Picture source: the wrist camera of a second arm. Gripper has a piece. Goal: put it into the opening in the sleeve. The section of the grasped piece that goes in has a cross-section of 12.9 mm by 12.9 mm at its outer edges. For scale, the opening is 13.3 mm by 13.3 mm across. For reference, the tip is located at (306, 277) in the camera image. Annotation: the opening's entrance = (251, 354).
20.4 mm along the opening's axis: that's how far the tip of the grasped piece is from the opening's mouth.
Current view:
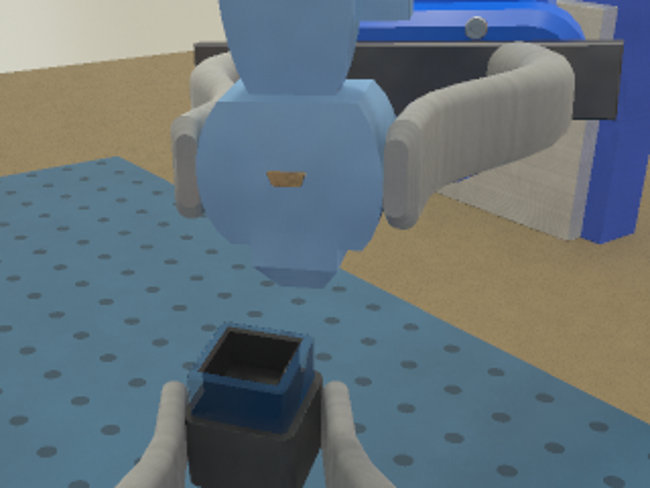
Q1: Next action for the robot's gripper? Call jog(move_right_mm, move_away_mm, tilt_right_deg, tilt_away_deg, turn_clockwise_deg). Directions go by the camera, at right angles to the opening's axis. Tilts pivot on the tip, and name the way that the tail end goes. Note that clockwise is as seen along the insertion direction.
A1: jog(-9.6, 8.6, 2, -3, 3)
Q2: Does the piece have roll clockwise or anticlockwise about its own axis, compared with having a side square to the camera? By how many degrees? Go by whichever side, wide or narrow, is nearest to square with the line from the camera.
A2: Clockwise, 15°
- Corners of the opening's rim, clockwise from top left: (229, 328), (299, 339), (275, 383), (201, 370)
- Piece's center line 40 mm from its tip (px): (291, 14)
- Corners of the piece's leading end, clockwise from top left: (290, 265), (332, 268), (323, 289), (279, 286)
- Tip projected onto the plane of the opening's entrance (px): (308, 382)
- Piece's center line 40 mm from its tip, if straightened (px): (300, 18)
